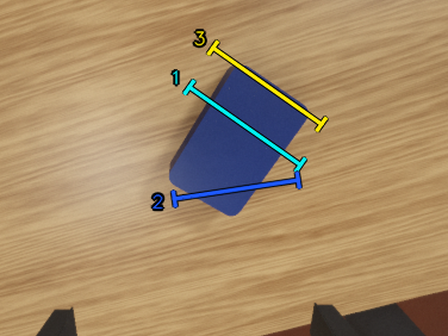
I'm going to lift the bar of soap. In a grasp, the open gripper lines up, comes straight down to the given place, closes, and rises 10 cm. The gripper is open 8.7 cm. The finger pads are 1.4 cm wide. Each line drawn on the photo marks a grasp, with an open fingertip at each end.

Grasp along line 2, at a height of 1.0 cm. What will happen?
It slips out as the fingers close.
